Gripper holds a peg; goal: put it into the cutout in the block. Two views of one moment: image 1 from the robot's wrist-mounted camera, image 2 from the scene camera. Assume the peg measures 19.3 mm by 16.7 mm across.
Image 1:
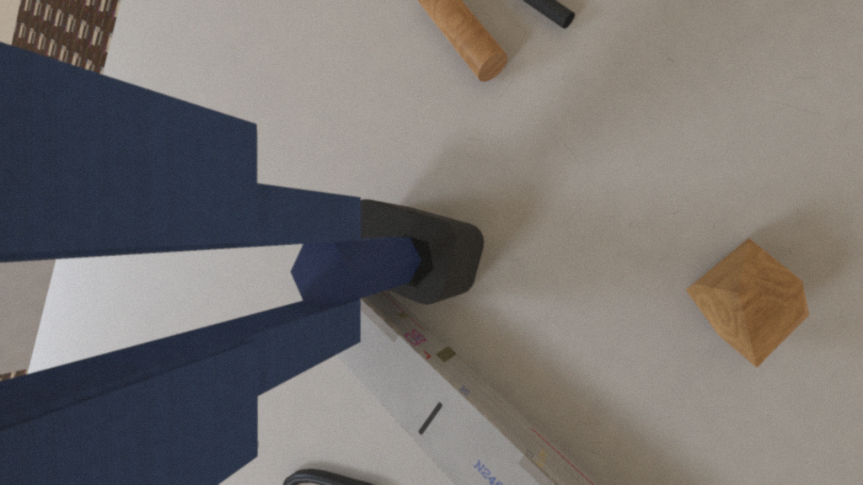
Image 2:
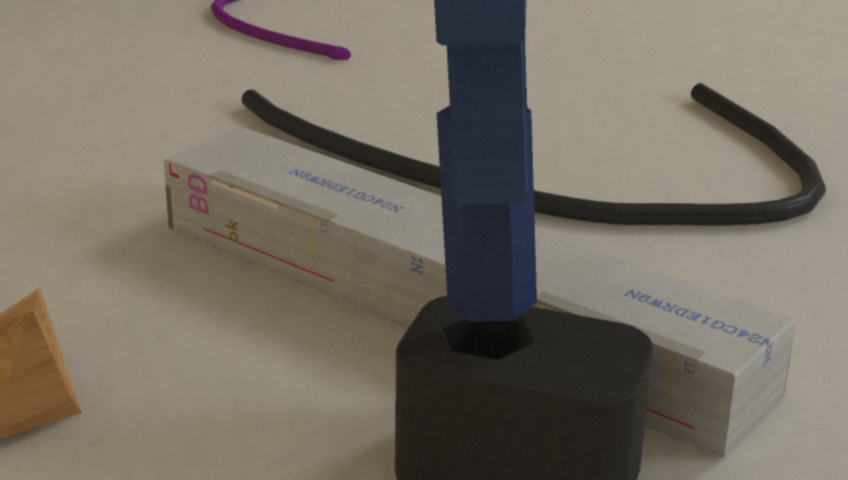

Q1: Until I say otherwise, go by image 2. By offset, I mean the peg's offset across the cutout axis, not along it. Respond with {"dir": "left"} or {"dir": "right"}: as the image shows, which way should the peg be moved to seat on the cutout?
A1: {"dir": "left"}
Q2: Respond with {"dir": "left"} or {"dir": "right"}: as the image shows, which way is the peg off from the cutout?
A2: {"dir": "right"}
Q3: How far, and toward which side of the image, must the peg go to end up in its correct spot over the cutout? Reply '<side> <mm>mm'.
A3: left 1.0mm
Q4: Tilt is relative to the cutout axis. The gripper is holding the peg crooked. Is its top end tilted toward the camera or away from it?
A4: away
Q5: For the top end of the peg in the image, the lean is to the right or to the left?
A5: left
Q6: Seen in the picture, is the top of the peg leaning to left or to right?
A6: left
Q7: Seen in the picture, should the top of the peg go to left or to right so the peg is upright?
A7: right
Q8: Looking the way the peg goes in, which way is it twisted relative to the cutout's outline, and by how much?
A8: Counterclockwise, 15°
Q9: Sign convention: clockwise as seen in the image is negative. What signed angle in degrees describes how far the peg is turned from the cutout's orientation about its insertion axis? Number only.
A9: 15
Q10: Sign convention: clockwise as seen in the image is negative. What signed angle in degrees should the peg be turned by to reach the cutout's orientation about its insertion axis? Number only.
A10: -15
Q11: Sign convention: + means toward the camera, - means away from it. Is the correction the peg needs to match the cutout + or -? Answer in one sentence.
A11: The correction is -.
